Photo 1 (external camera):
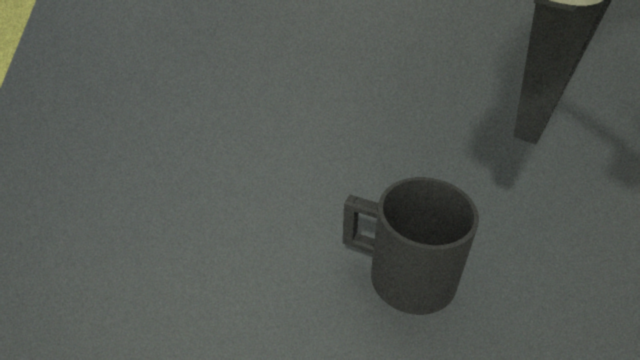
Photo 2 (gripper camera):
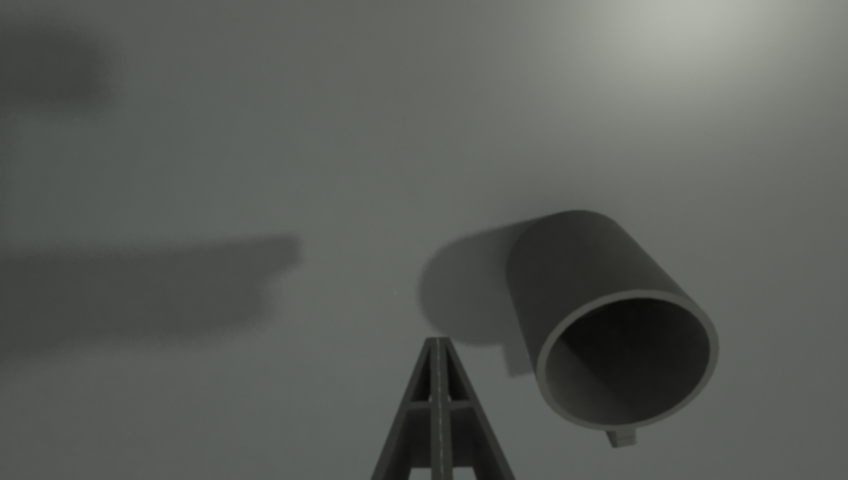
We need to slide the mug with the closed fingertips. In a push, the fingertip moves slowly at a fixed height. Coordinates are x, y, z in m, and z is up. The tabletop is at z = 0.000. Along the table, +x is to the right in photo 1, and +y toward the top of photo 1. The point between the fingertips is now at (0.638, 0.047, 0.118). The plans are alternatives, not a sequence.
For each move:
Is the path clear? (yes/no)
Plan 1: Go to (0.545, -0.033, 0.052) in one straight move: no
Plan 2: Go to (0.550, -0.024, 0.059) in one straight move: no
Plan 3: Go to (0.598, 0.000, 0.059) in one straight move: no
